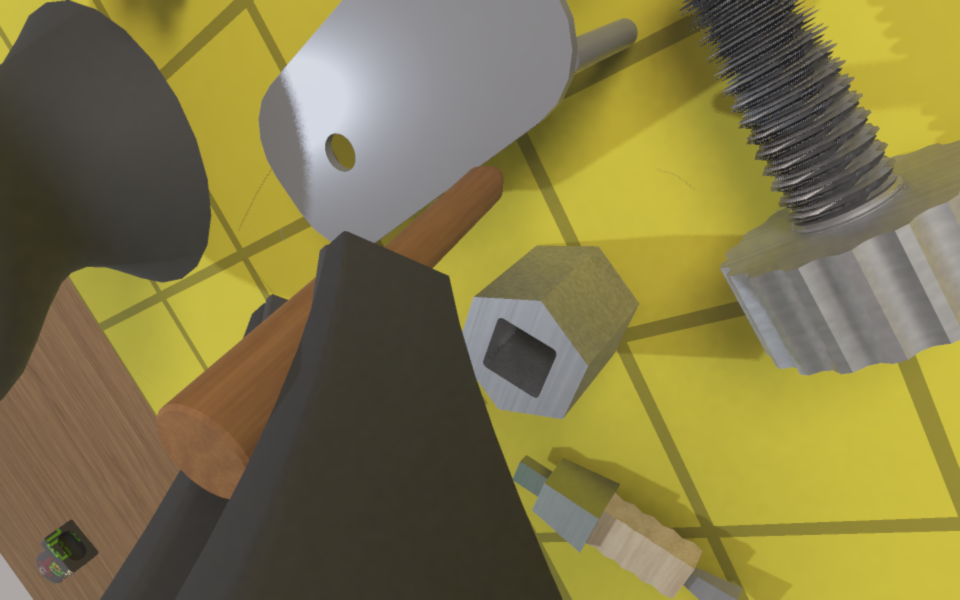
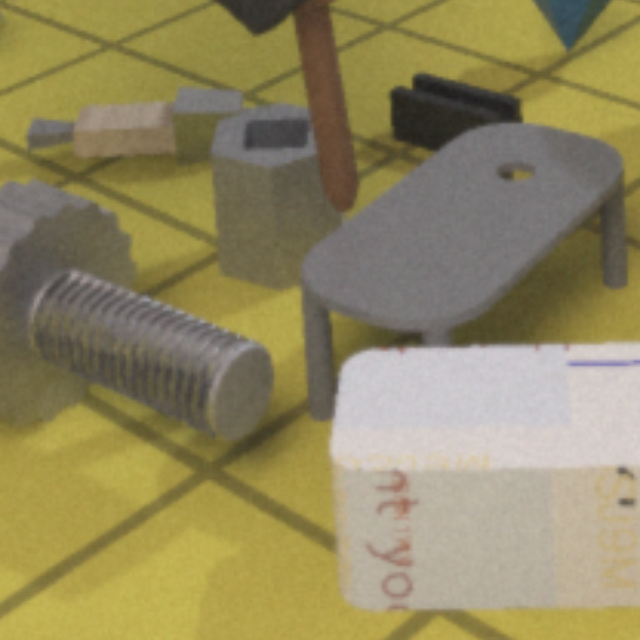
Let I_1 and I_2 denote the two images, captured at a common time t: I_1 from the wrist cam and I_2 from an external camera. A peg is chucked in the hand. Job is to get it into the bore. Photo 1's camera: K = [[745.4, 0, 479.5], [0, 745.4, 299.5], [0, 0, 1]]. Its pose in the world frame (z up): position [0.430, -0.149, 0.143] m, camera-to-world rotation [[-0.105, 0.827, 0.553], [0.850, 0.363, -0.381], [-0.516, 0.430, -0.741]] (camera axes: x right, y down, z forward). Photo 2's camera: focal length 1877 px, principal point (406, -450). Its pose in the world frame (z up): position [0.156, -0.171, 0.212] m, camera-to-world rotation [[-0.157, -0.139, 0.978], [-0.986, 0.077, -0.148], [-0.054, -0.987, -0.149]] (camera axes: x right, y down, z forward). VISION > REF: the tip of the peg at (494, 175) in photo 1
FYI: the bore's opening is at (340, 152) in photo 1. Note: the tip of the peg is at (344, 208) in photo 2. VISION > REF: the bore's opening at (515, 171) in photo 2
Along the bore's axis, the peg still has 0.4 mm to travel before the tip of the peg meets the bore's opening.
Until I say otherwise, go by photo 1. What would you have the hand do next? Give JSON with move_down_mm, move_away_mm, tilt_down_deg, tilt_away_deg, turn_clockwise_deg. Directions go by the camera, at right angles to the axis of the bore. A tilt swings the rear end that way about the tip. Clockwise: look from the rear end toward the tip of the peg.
{"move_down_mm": -15.8, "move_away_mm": 30.5, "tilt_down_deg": -7, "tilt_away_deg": 1, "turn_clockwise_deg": 0}
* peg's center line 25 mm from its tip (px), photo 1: (421, 246)
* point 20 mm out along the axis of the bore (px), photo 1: (263, 185)
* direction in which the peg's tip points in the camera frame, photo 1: [0.44, -0.53, 0.73]
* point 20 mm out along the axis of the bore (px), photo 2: (510, 72)
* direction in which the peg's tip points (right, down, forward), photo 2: [0.16, 0.98, 0.08]
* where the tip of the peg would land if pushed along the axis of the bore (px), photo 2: (345, 209)
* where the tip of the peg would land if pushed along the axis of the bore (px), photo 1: (495, 174)
